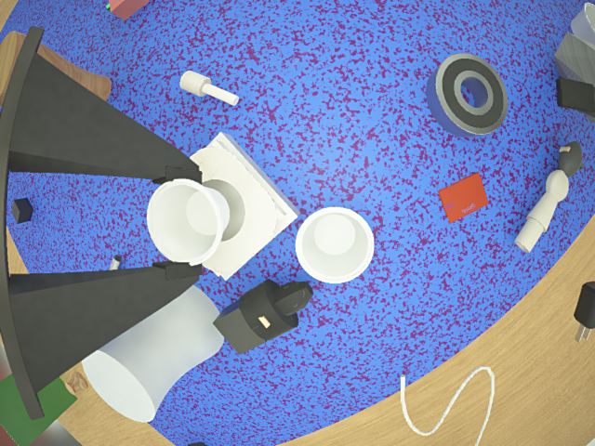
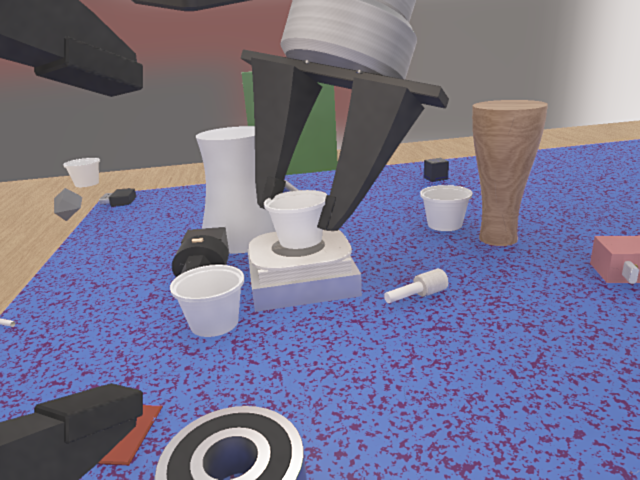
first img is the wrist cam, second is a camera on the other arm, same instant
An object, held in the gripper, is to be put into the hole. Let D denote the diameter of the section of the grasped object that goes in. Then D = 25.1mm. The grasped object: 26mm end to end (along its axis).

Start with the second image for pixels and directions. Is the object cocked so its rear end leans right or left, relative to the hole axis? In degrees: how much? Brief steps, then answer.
Leading end at (301, 240)
20 mm back along its center line: (297, 208)
If it were straight, that would be at (298, 208)
The difference has a component of 1.1 px left
At about 1.71 px/mm, that's 1.1 / 1.71 = 0.6 mm
Its rear end leans asin(0.6 / 20) = 2° that way, so its leading end points right
Answer: 2° left

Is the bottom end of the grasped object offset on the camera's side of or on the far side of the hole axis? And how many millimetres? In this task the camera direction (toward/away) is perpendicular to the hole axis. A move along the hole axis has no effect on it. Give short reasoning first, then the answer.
The second image: leading end at (301, 240), hole at (298, 245)
The first image: leading end at (206, 212), hole at (215, 211)
Let g be the gap along the axis, d the offset away from the second image's camera, and s the offset to the right in the second image
s ≈ 2.0 mm
In the second image it looks 3.0 mm out along the axis: 0.92 g + 0.39 d = 3.0
In the first image it looks 4.4 mm out along the axis: 0.43 g + 0.86 d + 0.29 s = 4.4
Solving: g = 1.7 mm, d = 3.6 mm
Answer: 3.6 mm to the far side
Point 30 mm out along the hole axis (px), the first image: (185, 221)
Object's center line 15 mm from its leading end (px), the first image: (192, 218)
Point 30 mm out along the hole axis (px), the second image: (294, 197)
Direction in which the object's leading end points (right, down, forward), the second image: [0.10, 0.92, 0.37]
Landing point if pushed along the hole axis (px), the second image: (301, 243)
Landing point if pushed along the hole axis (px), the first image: (208, 212)
